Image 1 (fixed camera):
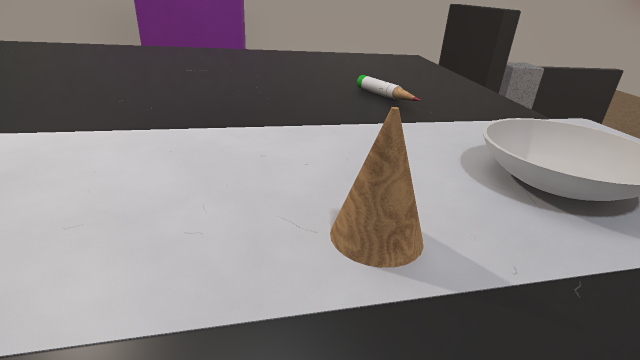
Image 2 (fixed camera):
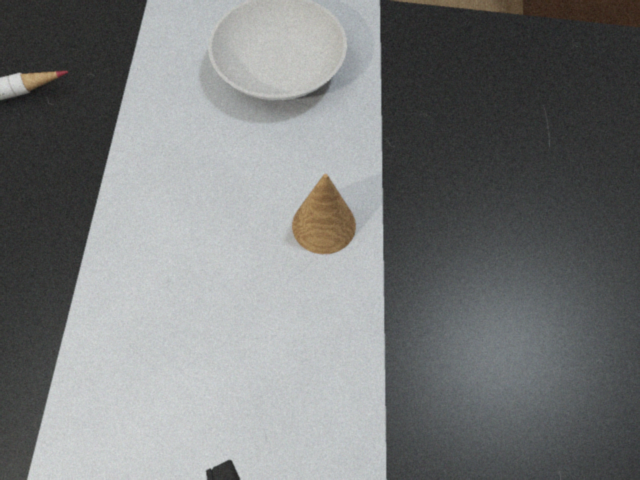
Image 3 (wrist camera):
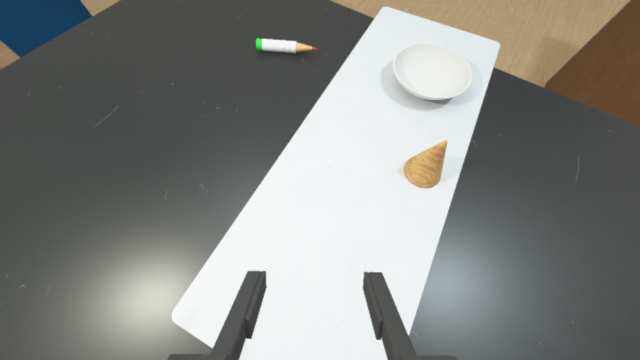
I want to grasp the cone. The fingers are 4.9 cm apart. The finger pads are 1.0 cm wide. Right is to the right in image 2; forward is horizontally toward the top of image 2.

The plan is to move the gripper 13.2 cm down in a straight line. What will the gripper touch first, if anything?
Nothing
